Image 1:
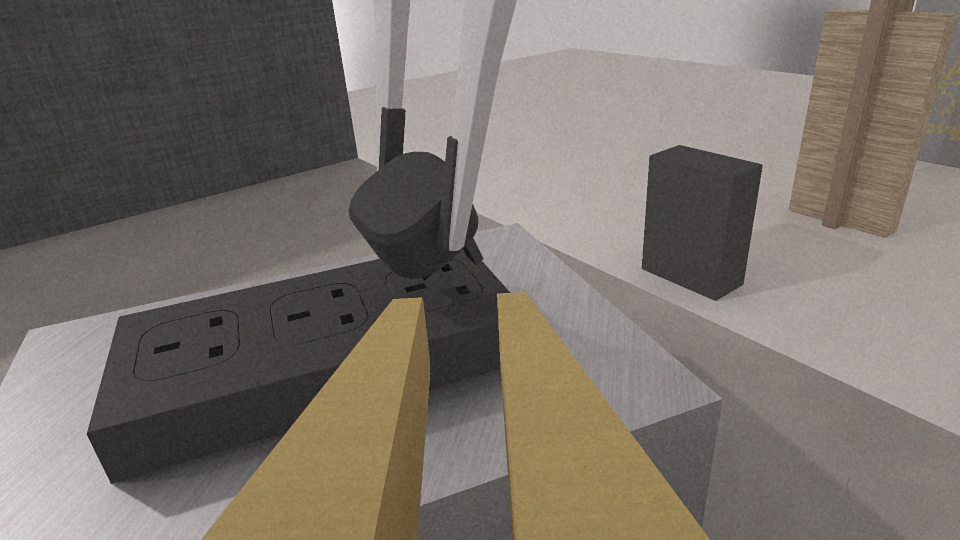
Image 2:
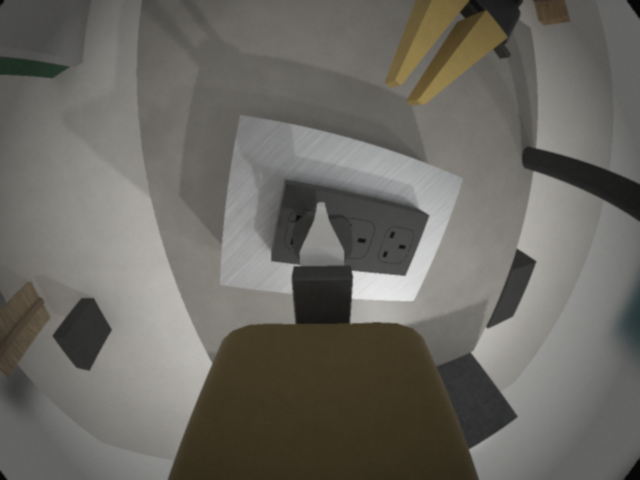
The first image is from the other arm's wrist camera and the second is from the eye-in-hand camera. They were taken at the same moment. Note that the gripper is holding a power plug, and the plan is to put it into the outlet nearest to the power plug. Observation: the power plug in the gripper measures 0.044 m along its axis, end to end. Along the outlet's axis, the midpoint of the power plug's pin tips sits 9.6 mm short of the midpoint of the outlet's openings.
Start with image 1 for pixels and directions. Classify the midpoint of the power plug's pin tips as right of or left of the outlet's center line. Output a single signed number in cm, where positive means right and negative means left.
+0.52
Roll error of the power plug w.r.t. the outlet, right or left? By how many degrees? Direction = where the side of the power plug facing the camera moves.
14 deg right
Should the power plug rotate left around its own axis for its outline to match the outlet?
Yes
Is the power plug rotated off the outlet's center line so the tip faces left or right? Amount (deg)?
17 deg right
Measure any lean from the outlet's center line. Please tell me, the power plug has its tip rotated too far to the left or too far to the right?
Too far to the right.
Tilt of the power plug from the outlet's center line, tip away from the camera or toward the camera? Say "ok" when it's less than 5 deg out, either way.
Away
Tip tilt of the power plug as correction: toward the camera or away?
As correction, the tip should be tilted 25° toward the camera.
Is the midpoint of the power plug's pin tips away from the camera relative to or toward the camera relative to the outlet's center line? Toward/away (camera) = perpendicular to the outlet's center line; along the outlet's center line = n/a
Away
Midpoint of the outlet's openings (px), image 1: (432, 283)
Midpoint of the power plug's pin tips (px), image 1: (442, 260)
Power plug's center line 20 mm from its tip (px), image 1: (425, 231)
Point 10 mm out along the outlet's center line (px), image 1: (430, 262)
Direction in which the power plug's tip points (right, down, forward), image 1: [0.28, 0.55, 0.79]
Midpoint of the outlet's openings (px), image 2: (306, 231)
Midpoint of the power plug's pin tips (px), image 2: (301, 235)
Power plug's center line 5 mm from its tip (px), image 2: (304, 236)
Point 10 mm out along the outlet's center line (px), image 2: (307, 236)
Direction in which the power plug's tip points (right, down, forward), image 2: [-0.58, -0.12, 0.81]
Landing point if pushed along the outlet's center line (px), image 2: (300, 231)
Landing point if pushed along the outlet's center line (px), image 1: (445, 280)
